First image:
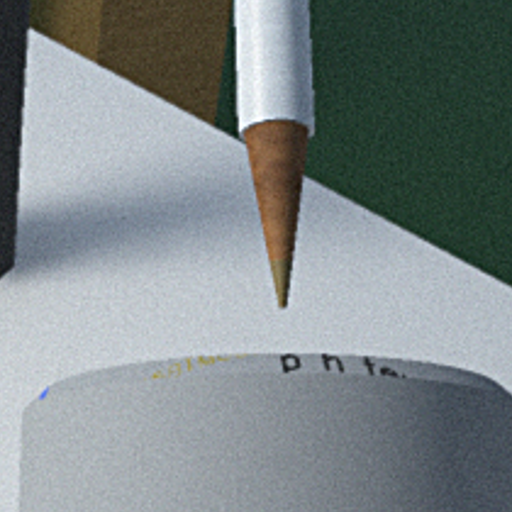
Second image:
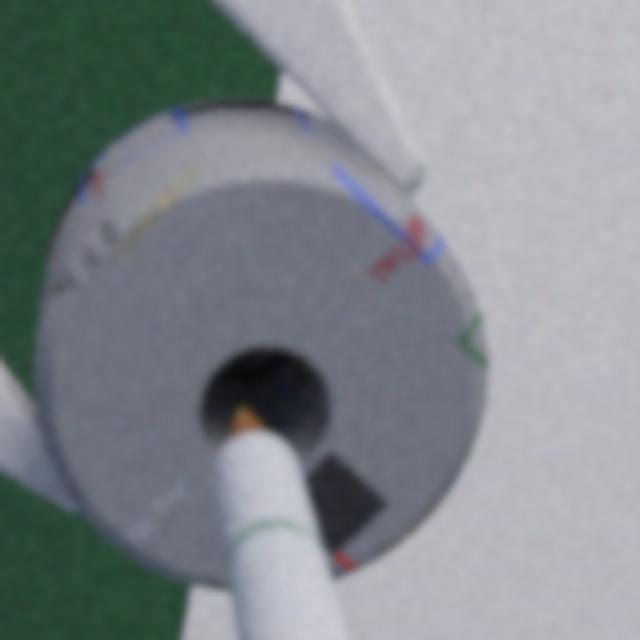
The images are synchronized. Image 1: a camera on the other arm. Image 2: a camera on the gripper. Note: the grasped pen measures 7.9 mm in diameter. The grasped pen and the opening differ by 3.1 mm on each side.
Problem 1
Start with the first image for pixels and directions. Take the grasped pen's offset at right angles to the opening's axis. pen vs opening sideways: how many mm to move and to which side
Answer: 0.8 mm, left
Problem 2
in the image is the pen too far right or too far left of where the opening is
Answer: too far right
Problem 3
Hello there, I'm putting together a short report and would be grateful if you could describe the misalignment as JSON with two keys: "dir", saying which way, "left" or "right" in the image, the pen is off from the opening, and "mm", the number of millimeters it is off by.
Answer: {"dir": "right", "mm": 0.8}
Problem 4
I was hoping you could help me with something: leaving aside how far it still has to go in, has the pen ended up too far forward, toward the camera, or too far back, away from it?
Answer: forward
